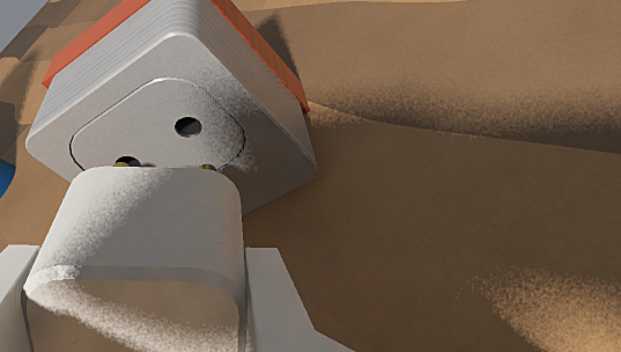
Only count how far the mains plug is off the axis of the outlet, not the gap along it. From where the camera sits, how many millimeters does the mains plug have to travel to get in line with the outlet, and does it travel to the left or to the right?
2 mm, to the left

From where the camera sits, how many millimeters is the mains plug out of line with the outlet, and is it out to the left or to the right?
2 mm, to the right

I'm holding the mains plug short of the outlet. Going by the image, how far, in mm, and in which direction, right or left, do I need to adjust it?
2 mm, left

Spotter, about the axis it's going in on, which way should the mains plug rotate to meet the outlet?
Counterclockwise

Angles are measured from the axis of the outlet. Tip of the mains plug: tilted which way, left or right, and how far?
3° to the right

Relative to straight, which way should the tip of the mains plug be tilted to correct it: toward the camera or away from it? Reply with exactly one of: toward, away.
toward

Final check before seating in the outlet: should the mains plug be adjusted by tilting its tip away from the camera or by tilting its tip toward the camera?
It should be adjusted by tilting its tip 10° toward the camera.
